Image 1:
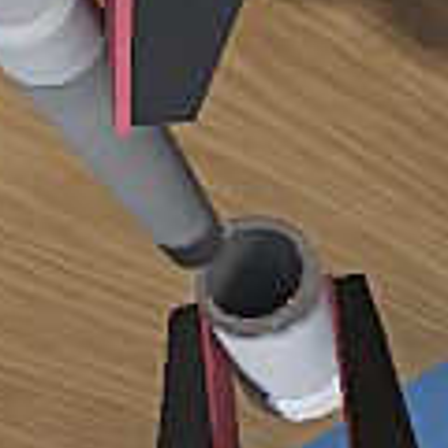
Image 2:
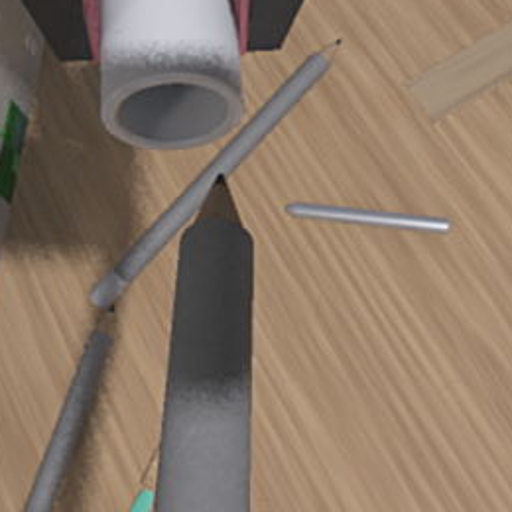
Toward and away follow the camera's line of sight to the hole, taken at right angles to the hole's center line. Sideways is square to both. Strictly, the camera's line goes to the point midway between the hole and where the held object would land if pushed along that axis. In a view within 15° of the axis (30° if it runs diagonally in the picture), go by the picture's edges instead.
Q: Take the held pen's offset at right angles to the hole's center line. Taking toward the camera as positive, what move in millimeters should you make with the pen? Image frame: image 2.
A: 1.7 mm
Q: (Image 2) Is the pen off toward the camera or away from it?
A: away
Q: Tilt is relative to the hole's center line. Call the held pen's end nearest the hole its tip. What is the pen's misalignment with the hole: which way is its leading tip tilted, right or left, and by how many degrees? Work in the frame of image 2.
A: Right, 6.0 degrees
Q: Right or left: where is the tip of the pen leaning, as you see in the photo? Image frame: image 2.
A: right
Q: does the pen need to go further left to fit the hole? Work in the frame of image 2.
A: yes
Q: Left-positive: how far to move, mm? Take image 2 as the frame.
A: 5.6 mm
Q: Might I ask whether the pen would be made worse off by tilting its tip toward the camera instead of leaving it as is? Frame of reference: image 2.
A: No
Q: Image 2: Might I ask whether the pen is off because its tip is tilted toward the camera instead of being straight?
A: No
